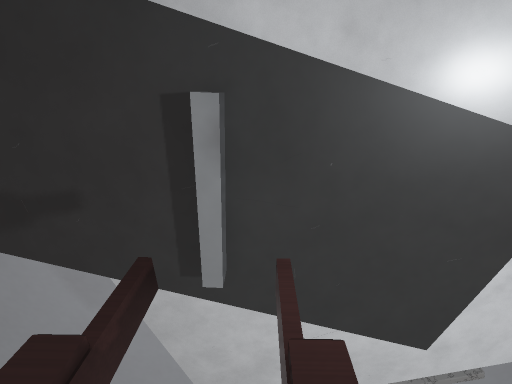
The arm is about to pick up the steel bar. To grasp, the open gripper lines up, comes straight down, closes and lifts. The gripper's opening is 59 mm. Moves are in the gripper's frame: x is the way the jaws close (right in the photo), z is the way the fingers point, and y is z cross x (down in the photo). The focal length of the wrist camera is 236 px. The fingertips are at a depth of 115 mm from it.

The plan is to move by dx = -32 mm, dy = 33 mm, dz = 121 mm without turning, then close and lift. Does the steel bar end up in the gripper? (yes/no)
no
